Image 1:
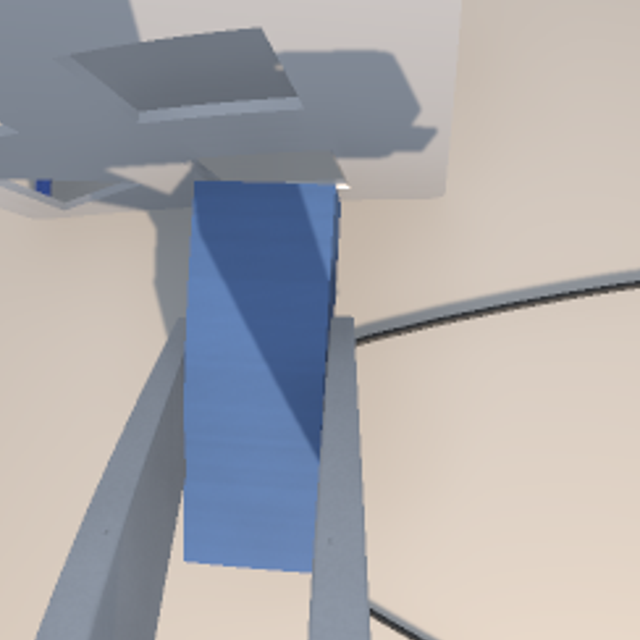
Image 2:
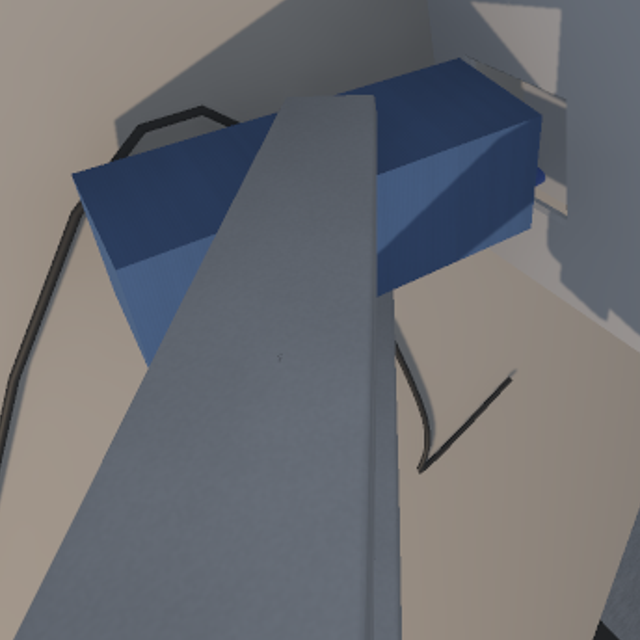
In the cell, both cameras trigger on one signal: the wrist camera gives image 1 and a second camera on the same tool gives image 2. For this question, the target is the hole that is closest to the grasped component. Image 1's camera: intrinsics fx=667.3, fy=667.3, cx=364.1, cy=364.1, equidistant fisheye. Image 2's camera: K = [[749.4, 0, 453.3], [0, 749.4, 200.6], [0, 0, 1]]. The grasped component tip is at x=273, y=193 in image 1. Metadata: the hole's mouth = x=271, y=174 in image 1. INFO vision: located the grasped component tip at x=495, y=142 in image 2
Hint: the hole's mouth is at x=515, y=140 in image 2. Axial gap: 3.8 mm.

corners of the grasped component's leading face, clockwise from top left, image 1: x=194, y=180, x=335, y=185, x=341, y=204, x=224, y=200
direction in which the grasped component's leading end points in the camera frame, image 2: [0.83, -0.33, 0.45]
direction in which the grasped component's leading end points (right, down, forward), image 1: [0.06, -0.99, -0.10]

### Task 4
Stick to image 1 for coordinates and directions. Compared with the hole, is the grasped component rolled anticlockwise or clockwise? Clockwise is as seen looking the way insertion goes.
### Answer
clockwise

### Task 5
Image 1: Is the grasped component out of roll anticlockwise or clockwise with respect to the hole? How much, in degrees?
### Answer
clockwise, 5.5°

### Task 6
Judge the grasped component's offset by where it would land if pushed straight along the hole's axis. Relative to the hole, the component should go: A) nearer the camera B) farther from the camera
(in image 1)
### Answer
A
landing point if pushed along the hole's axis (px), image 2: x=507, y=136
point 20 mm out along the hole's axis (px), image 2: x=448, y=175

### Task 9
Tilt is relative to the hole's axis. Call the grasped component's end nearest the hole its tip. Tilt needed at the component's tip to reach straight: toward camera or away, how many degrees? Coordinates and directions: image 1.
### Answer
Away, 5.3°

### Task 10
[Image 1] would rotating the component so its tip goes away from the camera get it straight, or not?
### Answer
yes
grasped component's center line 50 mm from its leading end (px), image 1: x=262, y=403
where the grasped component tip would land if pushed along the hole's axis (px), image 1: x=274, y=177
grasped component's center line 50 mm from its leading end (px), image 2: x=297, y=216

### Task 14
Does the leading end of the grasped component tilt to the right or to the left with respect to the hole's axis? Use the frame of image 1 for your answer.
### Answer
right

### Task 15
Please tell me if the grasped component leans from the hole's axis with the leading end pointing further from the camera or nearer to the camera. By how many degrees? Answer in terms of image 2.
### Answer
nearer, 1.2°

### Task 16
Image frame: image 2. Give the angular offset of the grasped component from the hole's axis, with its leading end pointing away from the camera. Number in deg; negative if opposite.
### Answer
-1.2

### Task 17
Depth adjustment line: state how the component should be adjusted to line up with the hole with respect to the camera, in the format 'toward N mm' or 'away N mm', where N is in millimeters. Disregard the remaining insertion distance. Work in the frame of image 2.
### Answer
toward 2.1 mm

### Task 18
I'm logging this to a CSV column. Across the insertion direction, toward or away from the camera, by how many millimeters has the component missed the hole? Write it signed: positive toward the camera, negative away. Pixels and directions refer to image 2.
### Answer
-2.1
